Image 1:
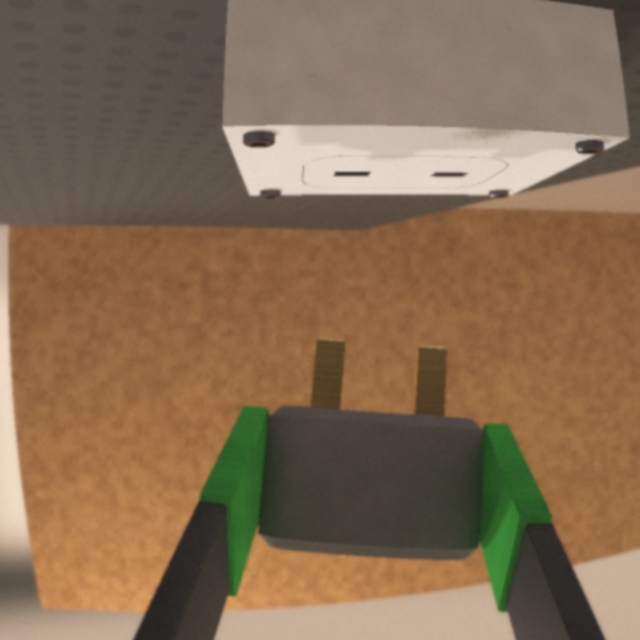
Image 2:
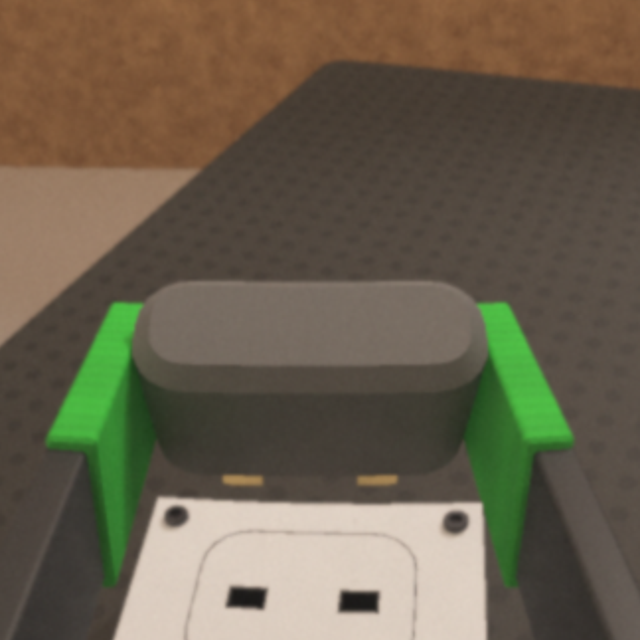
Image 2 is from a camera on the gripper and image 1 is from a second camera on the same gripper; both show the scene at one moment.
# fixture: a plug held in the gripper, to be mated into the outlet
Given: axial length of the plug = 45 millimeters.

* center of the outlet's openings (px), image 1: (401, 174)
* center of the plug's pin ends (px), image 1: (381, 344)
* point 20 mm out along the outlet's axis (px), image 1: (404, 263)
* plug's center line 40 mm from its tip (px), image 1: (369, 529)
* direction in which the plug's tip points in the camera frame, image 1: [0.07, -0.94, 0.33]
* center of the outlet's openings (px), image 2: (302, 600)
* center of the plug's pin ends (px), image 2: (310, 475)
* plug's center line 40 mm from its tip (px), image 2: (310, 347)
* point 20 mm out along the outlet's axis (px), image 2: (290, 539)
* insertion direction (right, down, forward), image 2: [0.10, 0.91, 0.41]
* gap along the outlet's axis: 37.4 mm
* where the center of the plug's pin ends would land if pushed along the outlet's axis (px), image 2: (329, 598)
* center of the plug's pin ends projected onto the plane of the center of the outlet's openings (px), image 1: (377, 174)
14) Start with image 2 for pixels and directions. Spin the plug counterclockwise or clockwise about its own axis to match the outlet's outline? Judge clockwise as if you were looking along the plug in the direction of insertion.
clockwise
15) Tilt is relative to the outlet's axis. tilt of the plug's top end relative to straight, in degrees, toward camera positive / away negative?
+17.8°
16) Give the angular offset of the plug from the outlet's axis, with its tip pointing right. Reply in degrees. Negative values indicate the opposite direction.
-3.2
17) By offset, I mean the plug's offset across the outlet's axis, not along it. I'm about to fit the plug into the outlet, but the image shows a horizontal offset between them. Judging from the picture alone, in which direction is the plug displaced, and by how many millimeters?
Right, 5.3 mm.
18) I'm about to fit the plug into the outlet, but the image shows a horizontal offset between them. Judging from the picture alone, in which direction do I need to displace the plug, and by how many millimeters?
Left, 5.3 mm.
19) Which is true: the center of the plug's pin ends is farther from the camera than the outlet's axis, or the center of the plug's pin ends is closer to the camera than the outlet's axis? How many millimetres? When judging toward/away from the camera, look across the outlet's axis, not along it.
closer, 0.8 mm
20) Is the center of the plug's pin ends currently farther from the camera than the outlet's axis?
no
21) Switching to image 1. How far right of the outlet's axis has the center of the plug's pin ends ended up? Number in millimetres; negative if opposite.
-5.3
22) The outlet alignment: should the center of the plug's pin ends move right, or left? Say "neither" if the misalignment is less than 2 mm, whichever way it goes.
right
